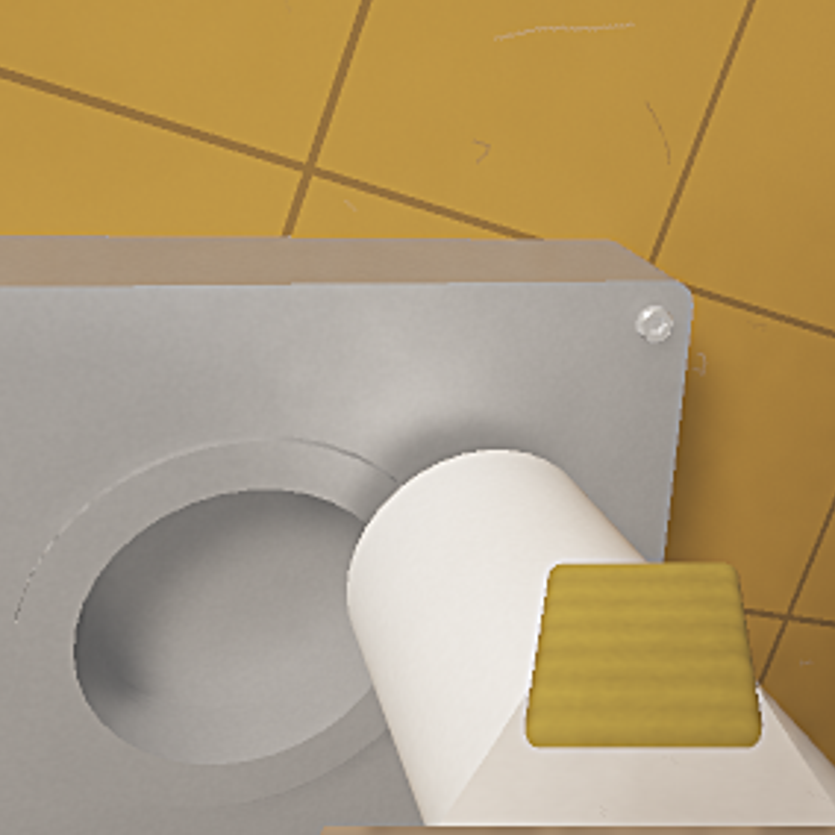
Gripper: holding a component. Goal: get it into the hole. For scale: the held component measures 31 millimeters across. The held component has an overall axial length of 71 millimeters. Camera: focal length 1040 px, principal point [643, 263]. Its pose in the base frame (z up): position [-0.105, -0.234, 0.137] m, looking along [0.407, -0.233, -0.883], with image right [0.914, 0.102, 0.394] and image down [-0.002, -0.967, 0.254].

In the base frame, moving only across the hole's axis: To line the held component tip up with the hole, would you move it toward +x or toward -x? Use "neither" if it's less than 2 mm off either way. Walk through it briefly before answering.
Move to the right ≈ -26.5 mm, along [0.96, 0.27, 0.00]
Move away from the viewer ≈ -0.7 mm, along [0.27, -0.96, 0.00]
x: -26.5 × 0.96 + -0.7 × 0.27 = -25.6 mm
=> -x
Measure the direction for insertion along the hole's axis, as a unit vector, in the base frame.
[0.00, 0.00, -1.00]
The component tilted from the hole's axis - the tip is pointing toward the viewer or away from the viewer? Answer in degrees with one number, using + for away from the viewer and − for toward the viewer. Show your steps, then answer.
Tip at [477, 570]
10 mm back along its center line: [504, 614]
If it were straight, that would be at [500, 616]
The difference has a component of 0.3 px toward the viewer
At about 7.49 px/mm, that's 0.3 / 7.49 = 0.0 mm
Its back end leans asin(0.0 / 10) = 0° that way
=> 0
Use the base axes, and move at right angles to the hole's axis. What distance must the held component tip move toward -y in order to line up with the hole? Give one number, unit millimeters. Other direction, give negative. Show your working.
Move to the right ≈ -26.5 mm, along [0.96, 0.27, 0.00]
Move away from the viewer ≈ -0.7 mm, along [0.27, -0.96, 0.00]
y: -26.5 × 0.27 + -0.7 × -0.96 = -6.5 mm
=> 6.5
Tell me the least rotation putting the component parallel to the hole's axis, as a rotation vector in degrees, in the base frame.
[1, -3, 0]
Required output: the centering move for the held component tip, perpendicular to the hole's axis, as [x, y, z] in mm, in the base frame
[-25.7, -6.5, 0.0]
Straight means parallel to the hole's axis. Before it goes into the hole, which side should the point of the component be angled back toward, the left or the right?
It should be angled back toward the right.
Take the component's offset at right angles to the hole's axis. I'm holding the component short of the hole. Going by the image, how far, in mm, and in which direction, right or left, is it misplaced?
26.5 mm, right
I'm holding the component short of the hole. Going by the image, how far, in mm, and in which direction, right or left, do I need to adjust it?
26.5 mm, left
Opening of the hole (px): [247, 630]
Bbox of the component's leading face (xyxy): [347, 450, 595, 685]
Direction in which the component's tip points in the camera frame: [-0.44, -0.24, 0.87]
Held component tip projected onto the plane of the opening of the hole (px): [469, 553]
